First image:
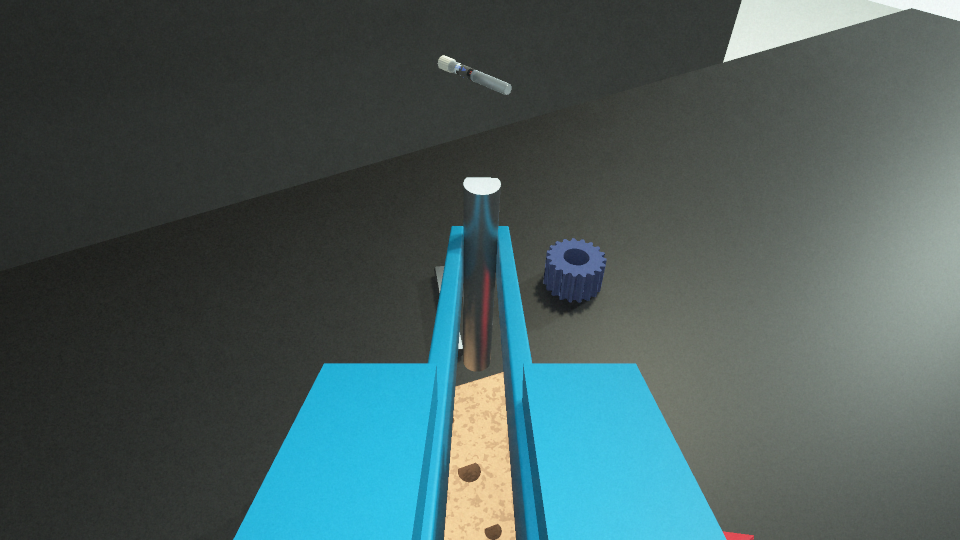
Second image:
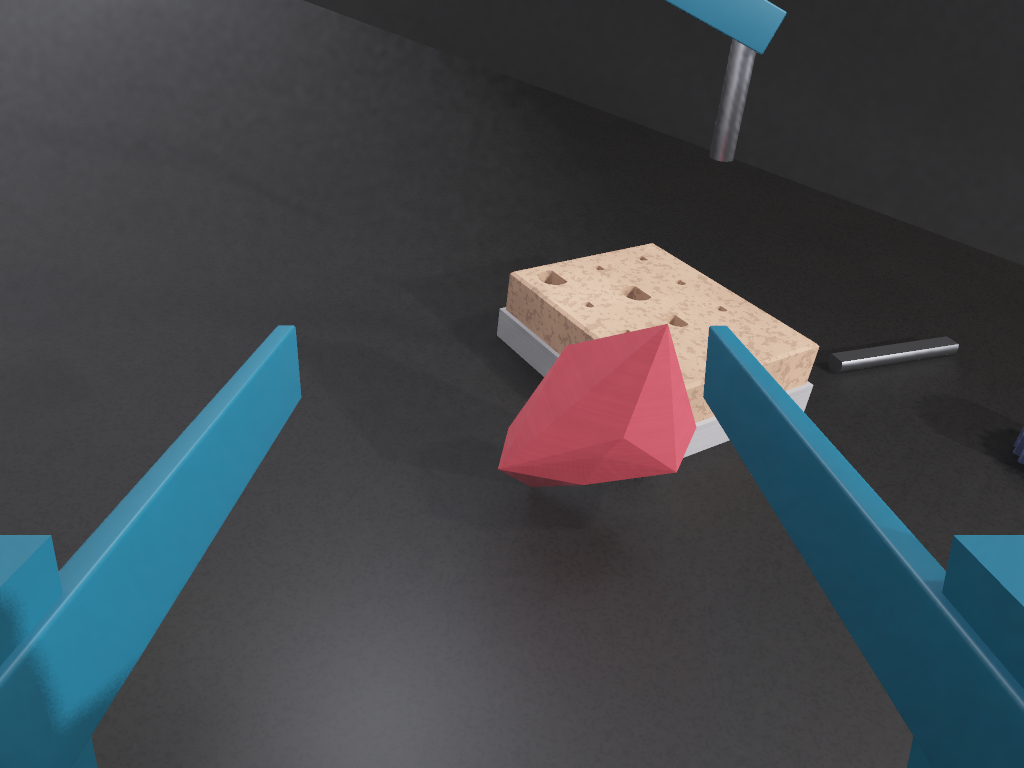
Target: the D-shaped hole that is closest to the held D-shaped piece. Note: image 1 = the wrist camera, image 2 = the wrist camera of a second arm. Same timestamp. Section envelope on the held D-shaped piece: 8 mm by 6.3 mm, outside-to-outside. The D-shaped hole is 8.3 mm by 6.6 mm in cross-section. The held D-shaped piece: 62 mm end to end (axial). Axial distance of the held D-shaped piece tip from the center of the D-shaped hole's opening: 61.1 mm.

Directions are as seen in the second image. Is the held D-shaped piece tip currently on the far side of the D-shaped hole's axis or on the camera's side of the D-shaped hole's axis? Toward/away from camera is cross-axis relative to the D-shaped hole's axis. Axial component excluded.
Camera's side
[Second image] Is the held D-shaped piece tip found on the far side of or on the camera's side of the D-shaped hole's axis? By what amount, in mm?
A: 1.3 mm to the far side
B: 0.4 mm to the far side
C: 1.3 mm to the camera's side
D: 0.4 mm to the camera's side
C
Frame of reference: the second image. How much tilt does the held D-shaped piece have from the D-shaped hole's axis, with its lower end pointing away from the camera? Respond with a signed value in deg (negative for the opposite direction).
1
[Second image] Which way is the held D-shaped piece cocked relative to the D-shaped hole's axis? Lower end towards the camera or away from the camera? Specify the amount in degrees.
Away, 1°
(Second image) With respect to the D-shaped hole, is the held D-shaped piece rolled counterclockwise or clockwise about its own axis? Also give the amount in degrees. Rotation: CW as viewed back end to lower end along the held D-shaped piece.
Clockwise, 21°
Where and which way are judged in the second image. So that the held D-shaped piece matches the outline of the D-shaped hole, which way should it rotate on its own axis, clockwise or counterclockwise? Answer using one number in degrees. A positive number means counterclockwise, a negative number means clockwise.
21
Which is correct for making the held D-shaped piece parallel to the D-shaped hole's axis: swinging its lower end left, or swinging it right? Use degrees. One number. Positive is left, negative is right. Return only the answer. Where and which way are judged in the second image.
2
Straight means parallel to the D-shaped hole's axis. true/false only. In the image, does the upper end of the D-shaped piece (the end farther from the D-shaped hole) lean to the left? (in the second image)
true
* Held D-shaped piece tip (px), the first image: (476, 360)
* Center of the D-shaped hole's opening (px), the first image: (469, 471)
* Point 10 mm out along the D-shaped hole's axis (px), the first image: (469, 456)
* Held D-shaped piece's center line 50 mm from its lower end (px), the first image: (480, 227)
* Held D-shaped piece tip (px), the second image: (722, 157)
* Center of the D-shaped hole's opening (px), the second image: (677, 320)
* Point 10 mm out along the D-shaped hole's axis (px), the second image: (682, 296)
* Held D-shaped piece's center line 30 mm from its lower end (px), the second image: (742, 59)
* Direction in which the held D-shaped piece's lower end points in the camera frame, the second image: [-0.06, 0.82, 0.57]
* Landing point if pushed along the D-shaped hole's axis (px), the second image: (681, 323)
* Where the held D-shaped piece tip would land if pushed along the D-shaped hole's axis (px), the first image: (474, 468)
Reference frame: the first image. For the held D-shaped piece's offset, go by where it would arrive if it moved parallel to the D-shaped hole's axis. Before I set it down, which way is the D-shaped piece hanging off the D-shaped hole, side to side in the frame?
Right
